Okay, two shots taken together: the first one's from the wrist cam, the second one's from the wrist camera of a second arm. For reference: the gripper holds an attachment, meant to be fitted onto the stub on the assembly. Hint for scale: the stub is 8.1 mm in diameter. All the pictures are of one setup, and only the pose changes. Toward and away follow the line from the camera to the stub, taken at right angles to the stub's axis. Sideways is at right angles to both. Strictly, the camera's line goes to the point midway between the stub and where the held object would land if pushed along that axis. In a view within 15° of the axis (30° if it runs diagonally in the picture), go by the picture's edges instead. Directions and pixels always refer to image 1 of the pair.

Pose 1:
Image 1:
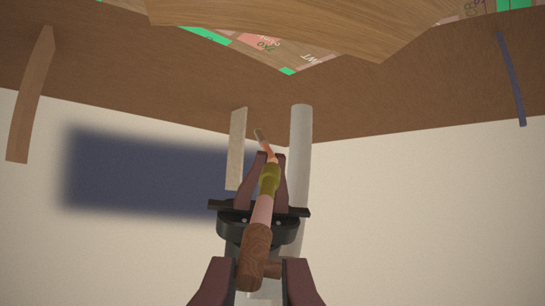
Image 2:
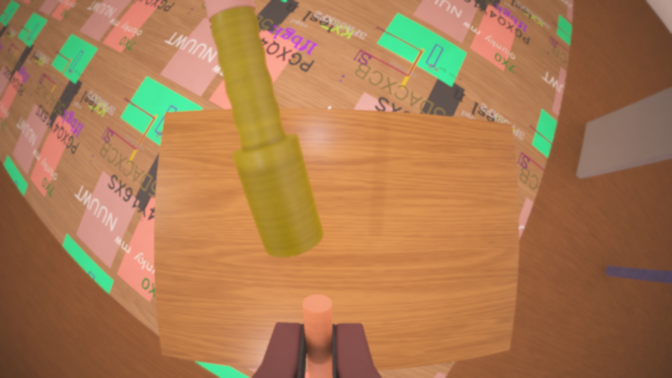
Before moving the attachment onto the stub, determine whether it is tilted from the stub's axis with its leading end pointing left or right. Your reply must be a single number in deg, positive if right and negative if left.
12
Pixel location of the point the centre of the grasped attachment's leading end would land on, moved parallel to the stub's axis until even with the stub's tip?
[267, 162]
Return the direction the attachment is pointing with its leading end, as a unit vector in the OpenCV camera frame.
[0.07, -0.28, 0.96]

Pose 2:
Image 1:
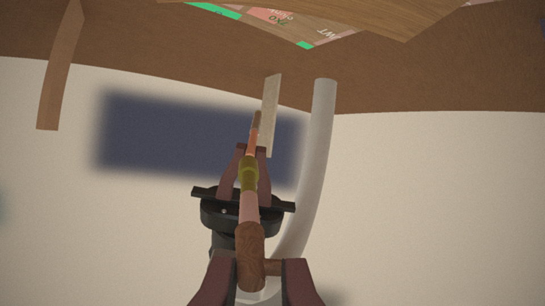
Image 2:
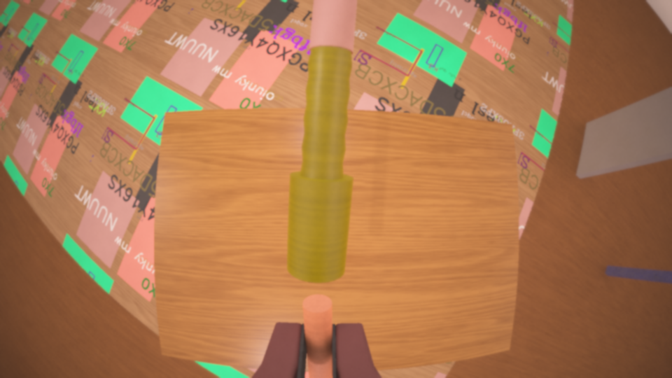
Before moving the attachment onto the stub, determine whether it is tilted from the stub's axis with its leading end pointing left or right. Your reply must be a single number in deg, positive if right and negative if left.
-4
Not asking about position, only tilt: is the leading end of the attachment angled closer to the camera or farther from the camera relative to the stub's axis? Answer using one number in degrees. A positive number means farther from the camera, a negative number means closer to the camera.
6
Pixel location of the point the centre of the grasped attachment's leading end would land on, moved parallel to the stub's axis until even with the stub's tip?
[249, 157]
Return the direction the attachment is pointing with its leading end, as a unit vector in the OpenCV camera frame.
[-0.10, -0.33, 0.94]

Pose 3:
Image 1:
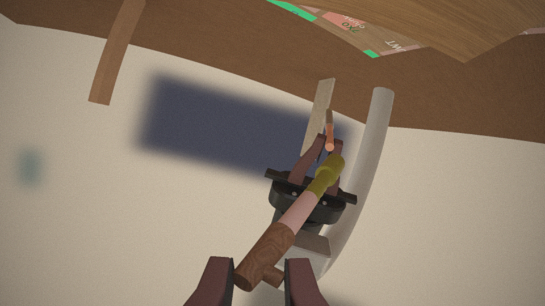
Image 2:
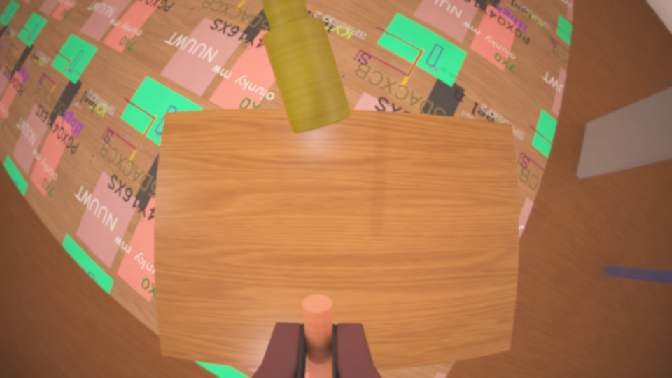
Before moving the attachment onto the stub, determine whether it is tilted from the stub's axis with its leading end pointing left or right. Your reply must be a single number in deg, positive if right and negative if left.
17
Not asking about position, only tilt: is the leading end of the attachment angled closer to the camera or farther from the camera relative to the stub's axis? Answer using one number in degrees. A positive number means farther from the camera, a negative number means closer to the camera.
3
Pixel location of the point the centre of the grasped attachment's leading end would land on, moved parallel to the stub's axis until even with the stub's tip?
[334, 140]
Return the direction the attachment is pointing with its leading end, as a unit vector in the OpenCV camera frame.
[0.49, -0.34, 0.80]

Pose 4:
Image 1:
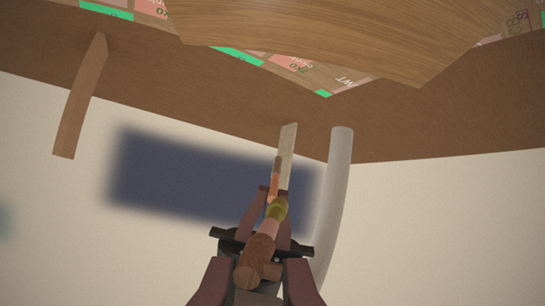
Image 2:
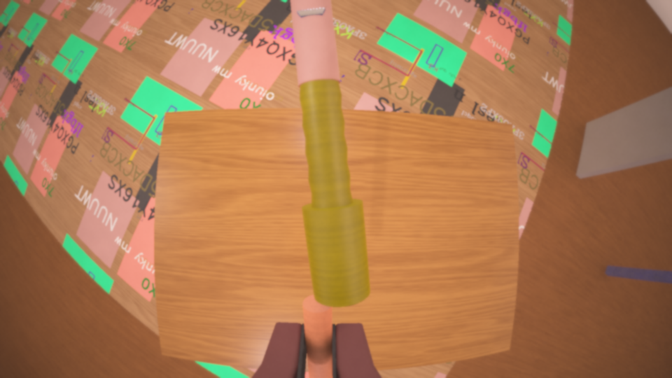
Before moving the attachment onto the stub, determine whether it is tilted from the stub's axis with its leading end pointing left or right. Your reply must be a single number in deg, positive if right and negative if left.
5
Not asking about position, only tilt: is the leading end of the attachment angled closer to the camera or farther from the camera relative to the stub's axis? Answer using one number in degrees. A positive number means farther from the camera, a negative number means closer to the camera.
12
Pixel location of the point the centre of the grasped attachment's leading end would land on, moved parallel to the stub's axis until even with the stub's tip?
[279, 203]
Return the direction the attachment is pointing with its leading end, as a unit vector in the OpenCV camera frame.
[0.13, -0.01, 0.99]

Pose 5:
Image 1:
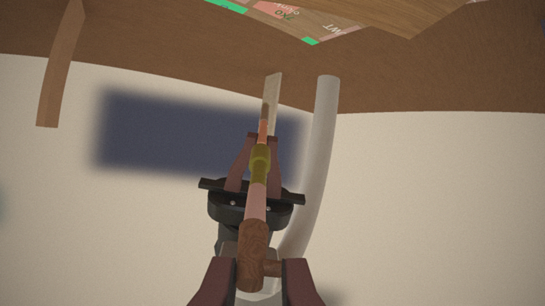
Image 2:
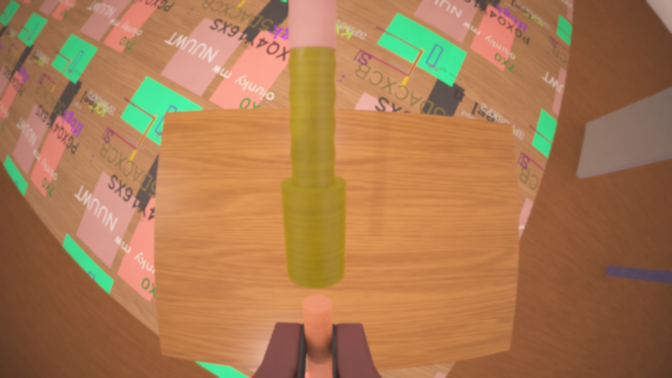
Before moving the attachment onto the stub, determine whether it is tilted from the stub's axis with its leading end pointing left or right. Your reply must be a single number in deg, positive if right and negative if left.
0
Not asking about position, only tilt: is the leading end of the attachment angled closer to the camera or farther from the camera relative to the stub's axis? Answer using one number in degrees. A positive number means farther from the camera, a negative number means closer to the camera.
0
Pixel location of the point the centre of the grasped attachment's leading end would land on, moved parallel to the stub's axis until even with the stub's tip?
[261, 146]
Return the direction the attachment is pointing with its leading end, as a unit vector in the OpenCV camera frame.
[0.00, -0.41, 0.91]

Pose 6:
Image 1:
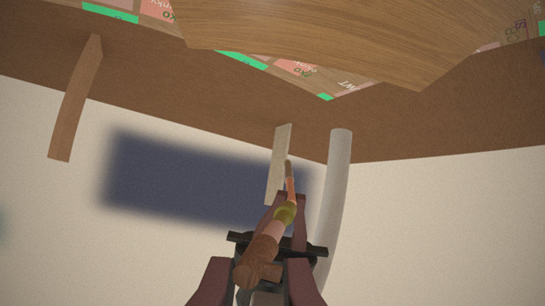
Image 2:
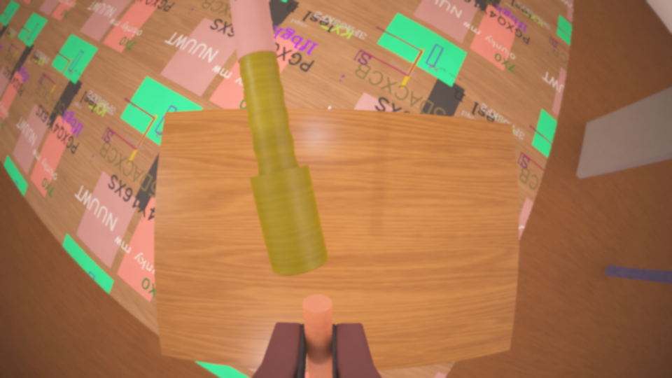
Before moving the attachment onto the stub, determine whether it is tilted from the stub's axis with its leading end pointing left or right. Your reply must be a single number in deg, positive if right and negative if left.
8
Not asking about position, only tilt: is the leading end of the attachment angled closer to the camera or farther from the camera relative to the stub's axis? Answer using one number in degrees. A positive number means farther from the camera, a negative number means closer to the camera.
14
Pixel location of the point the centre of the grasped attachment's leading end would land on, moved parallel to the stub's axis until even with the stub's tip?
[287, 203]
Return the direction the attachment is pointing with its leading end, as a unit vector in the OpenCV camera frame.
[0.19, 0.02, 0.98]
